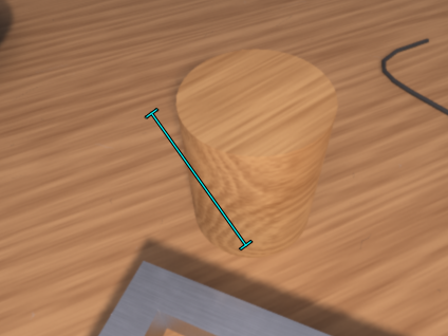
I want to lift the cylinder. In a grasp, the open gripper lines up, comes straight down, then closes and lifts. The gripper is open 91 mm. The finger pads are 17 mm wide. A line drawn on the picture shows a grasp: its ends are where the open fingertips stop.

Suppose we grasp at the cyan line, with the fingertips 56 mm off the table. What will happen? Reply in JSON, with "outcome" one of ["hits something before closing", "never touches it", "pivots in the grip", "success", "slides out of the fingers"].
{"outcome": "slides out of the fingers"}
